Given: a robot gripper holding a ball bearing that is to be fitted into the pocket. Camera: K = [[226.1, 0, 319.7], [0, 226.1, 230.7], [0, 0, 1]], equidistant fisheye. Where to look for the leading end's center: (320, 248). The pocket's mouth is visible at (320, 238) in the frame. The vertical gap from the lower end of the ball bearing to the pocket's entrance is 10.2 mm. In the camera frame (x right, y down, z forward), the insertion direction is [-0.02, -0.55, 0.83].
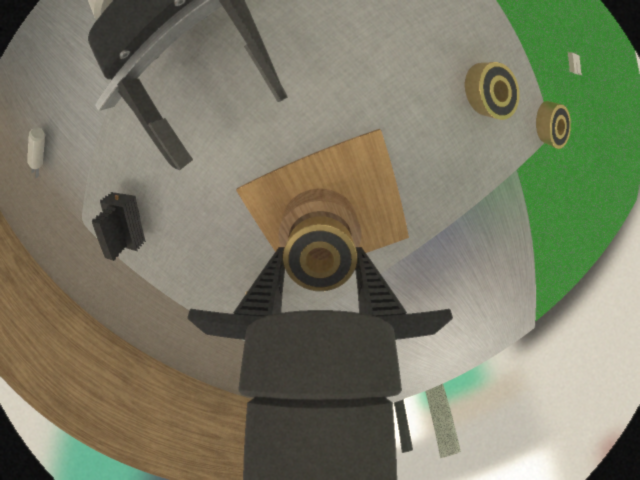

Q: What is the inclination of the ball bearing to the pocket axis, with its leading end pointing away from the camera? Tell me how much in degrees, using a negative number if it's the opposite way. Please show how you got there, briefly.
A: If it were straight, the ball bearing would be seen about 38° from end-on
It's seen about 23° from end-on
Its tail end leans 38 - 23 = 15° closer to the camera, so its leading end points farther from the camera
So: 15
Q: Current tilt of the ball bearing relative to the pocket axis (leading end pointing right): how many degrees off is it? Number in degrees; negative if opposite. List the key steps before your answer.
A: Leading end at (320, 248)
10 mm back along its center line: (320, 255)
If it were straight, that would be at (320, 258)
The difference has a component of 0.5 px left
At about 1.73 px/mm, that's 0.5 / 1.73 = 0.3 mm
Its tail end leans asin(0.3 / 10) = 2° that way, so its leading end points right
So: 2
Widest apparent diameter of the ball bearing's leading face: 66 px
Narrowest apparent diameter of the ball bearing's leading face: 60 px
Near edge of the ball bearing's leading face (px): (319, 216)
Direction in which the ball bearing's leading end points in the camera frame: [0.02, -0.32, 0.95]
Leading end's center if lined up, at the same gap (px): (320, 248)
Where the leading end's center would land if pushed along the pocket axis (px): (320, 238)
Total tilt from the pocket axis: 15°
